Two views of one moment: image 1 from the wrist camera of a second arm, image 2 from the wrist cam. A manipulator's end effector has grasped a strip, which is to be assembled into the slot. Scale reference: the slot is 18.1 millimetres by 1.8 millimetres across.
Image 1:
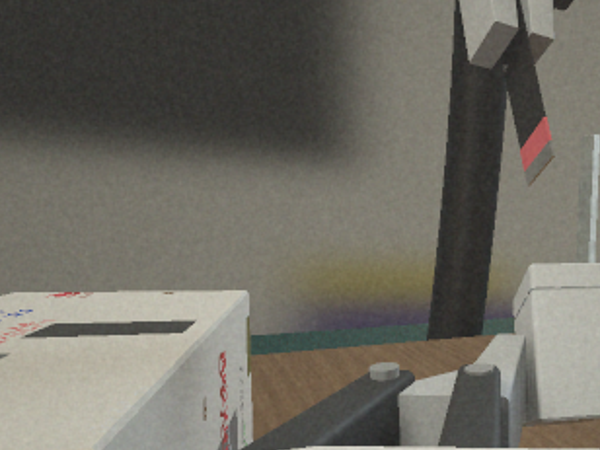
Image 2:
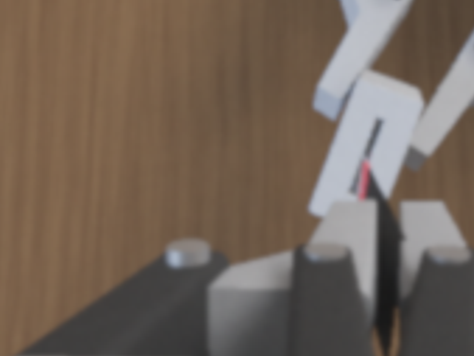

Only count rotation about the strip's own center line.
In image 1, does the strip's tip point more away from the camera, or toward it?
toward

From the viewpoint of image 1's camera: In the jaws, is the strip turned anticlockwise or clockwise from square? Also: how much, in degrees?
7° anticlockwise

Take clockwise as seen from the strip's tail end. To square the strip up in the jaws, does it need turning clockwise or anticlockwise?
anticlockwise
